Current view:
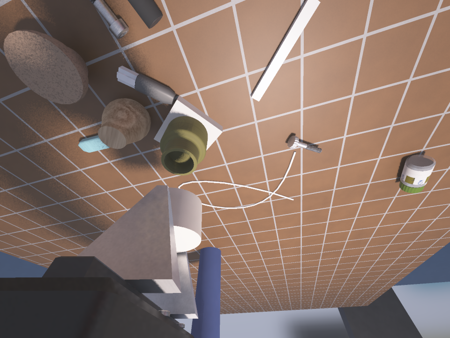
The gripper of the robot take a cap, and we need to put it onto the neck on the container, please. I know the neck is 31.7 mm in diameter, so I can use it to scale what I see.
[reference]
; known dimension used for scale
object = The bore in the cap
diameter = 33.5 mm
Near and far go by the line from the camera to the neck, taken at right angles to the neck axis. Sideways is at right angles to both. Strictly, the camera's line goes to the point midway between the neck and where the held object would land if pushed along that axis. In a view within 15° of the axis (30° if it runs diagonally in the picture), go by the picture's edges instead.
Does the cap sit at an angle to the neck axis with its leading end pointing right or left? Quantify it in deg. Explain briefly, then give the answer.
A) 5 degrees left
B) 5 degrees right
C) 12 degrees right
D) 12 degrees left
Leading end at (174, 205)
10 mm back along its center line: (171, 218)
If it were straight, that would be at (170, 217)
The difference has a component of 1.3 px right
At about 1.59 px/mm, that's 1.3 / 1.59 = 0.8 mm
Its tail end leans asin(0.8 / 10) = 5° that way, so its leading end points left
Answer: A
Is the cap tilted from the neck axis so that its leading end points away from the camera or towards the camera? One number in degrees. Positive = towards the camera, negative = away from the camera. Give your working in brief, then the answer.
If it were straight, the cap would be seen about 55° from end-on
It's seen about 57° from end-on
Its tail end leans 57 - 55 = 2° away from the camera, so its leading end points towards the camera
Answer: 2
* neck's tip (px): (179, 163)
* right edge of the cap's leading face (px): (200, 208)
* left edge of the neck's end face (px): (161, 158)
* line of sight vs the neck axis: 42 degrees
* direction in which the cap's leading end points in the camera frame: [-0.07, -0.71, 0.70]
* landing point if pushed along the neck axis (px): (185, 163)
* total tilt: 5 degrees
